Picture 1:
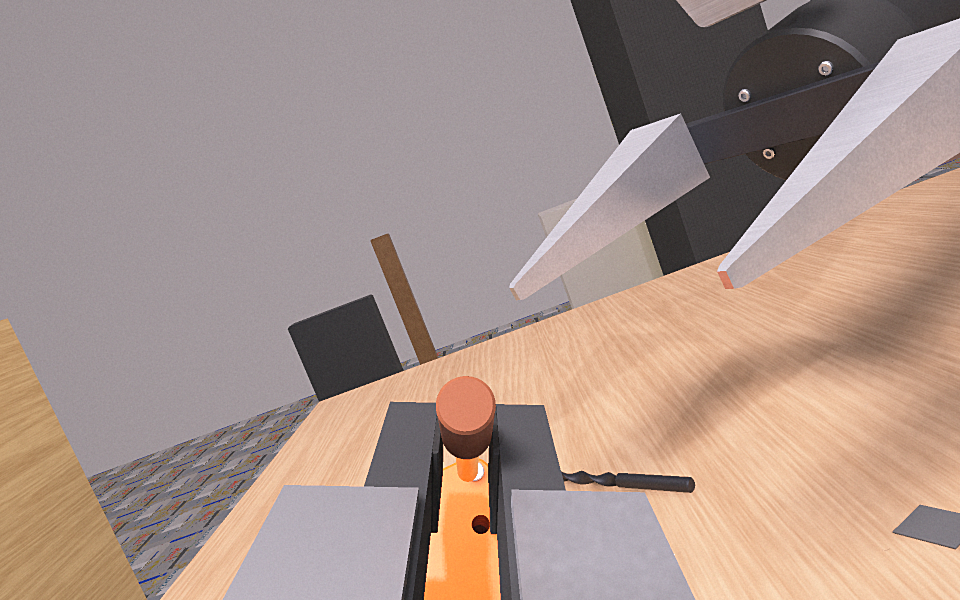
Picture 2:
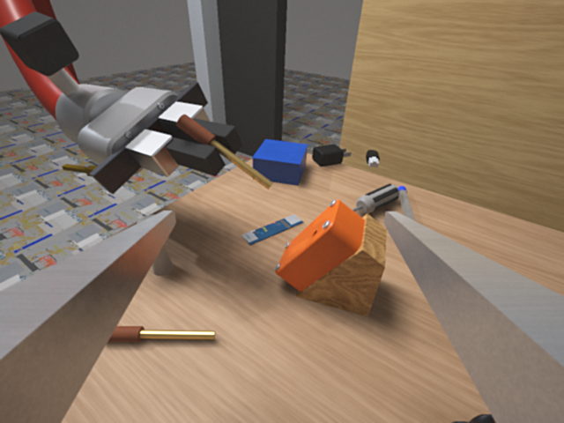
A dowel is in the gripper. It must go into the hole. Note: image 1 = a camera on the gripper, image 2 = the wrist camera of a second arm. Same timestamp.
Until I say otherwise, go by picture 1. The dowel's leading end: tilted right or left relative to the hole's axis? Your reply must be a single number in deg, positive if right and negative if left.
1
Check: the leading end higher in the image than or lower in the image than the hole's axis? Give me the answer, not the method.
Higher
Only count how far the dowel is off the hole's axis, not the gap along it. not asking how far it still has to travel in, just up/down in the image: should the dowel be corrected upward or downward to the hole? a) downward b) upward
a
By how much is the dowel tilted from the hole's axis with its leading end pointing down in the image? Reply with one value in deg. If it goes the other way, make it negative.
-4
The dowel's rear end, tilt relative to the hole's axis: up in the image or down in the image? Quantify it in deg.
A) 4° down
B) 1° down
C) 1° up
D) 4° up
A
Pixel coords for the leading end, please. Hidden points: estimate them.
[467, 471]
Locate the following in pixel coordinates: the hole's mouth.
[480, 524]
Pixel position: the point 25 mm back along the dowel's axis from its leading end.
[467, 454]
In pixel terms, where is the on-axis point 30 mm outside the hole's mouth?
[483, 507]
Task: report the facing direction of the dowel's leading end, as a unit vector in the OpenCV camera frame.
[-0.01, 0.38, 0.93]
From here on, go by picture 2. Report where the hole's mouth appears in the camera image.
[314, 233]
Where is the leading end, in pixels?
[270, 186]
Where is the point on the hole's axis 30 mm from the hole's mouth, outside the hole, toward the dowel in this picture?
[280, 207]
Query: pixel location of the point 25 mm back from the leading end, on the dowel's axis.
[240, 163]
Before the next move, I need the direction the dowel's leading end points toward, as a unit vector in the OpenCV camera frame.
[0.80, 0.59, 0.06]
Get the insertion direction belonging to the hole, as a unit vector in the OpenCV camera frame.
[0.79, 0.60, 0.12]
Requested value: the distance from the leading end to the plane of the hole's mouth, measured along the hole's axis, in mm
43.7
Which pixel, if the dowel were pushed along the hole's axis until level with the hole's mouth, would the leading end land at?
[322, 226]
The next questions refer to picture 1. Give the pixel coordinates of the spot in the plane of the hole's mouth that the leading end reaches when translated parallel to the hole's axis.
[466, 501]
